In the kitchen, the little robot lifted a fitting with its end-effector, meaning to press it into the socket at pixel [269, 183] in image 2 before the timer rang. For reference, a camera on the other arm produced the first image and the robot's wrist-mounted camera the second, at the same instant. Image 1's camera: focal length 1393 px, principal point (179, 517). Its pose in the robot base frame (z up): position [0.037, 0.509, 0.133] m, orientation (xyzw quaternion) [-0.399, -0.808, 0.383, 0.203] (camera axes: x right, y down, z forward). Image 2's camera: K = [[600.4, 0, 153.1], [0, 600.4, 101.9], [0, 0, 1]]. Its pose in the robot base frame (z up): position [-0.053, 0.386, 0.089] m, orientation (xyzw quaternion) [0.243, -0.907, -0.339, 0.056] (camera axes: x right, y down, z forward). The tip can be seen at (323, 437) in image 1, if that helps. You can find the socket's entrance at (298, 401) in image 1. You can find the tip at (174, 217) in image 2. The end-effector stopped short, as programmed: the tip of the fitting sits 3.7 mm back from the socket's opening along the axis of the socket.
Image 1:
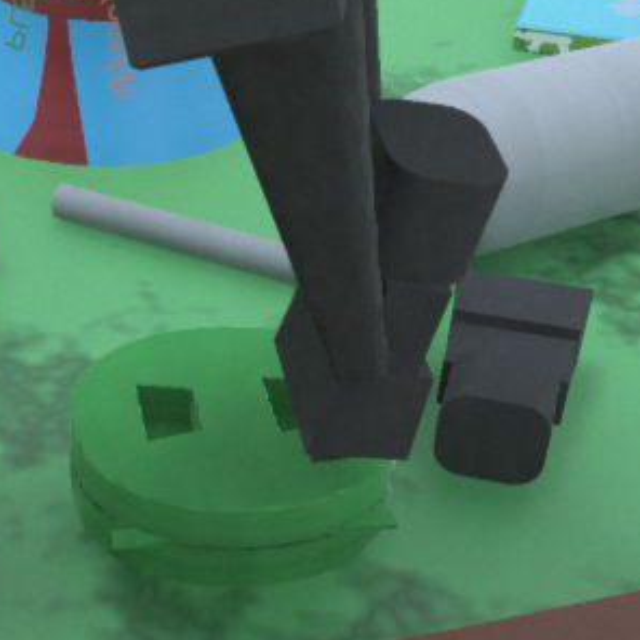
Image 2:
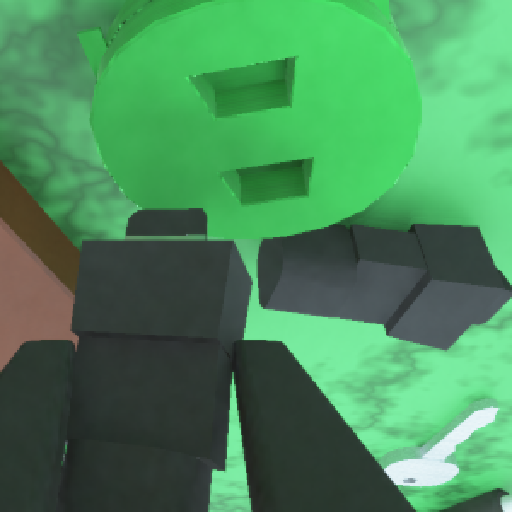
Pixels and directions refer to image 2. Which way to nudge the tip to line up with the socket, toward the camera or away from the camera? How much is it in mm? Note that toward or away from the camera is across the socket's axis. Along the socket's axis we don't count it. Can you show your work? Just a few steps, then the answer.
Image 2: tip at (174, 217), socket at (269, 183)
Image 1: tip at (323, 437), socket at (298, 401)
Let g be the gap along the axis, d the offset away from image 2's camera, and s the offset to the right in image 2
s ≈ -13.0 mm
In image 2 it looks 3.5 mm out along the axis: 0.74 g + 0.67 d + 0.07 s = 3.5
In image 1 it looks 3.3 mm across the axis (right is positive): 1.0 d - 0.07 s = 3.3
Solving: g = 3.8 mm, d = 2.4 mm
Final answer: Toward, 2.4 mm
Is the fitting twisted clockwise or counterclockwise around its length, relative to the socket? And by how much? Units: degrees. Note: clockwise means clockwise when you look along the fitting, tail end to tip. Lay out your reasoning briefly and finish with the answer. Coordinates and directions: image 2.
Across its tip, its midline runs from (144, 218) to (206, 217)
Matched to the socket, that would run from (143, 218) to (207, 217)
So it's rolled about 1° counterclockwise
Final answer: Counterclockwise, 1°
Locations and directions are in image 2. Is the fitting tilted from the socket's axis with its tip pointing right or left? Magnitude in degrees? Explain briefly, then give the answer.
Tip at (174, 217)
30 mm back along its center line: (138, 470)
If it were straight, that would be at (164, 458)
The difference has a component of 32.1 px left
At about 9.71 px/mm, that's 32.1 / 9.71 = 3.3 mm
Its tail end leans asin(3.3 / 30) = 6° that way, so its tip points right
Final answer: Right, 6°
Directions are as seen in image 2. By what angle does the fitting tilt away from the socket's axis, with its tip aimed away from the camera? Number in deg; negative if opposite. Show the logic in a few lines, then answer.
If it were straight, the fitting would be seen about 51° from end-on
It's seen about 63° from end-on
Its tail end leans 63 - 51 = 12° away from the camera, so its tip points toward the camera
Final answer: -12
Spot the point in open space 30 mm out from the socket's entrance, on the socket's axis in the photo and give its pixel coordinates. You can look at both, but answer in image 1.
(317, 183)
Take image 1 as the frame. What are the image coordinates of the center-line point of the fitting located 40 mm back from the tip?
(437, 145)
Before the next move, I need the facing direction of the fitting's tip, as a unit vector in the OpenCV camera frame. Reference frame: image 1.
[-0.21, 0.68, 0.70]
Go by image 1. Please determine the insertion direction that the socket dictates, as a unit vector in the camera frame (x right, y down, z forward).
[-0.02, 0.78, 0.62]
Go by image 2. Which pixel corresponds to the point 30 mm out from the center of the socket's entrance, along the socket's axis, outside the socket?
(295, 411)
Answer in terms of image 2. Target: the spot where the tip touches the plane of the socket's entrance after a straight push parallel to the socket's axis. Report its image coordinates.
(175, 197)
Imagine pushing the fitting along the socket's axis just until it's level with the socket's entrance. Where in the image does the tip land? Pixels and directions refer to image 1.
(320, 462)
